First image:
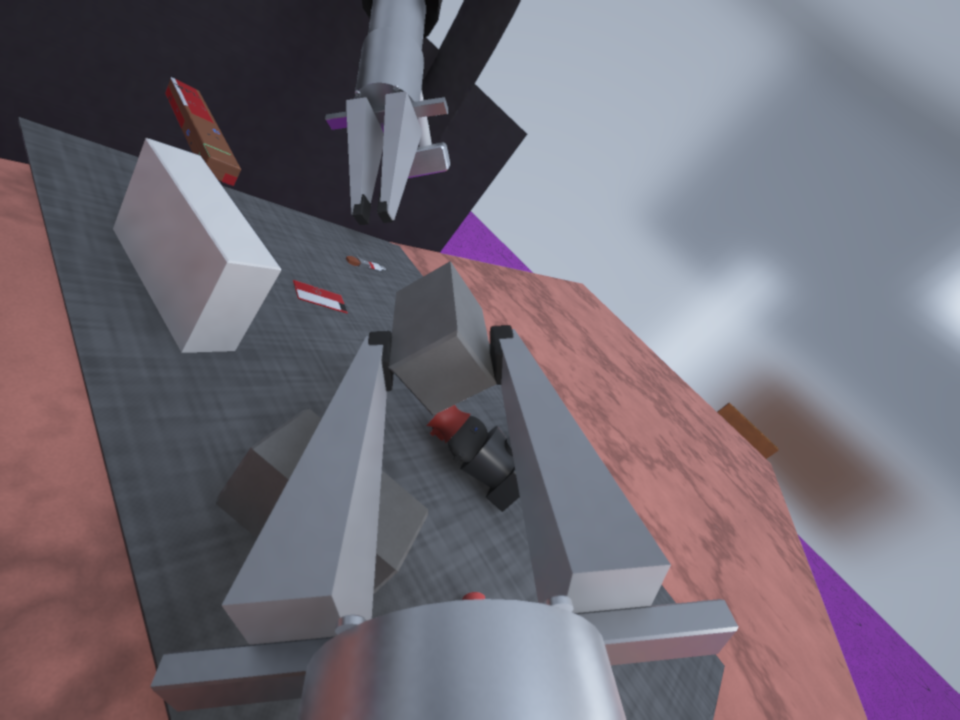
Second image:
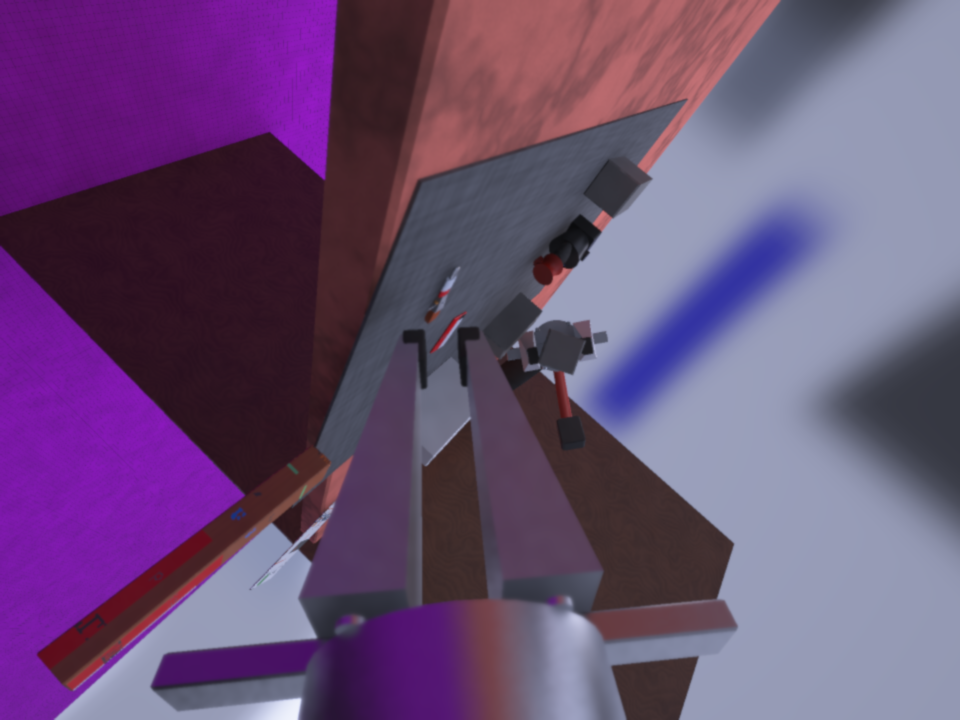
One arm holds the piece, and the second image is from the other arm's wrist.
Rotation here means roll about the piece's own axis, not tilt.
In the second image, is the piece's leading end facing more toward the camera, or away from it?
Toward
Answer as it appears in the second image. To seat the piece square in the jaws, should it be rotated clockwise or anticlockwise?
Anticlockwise
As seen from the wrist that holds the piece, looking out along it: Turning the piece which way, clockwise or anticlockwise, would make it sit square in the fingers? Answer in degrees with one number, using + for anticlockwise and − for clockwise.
-30
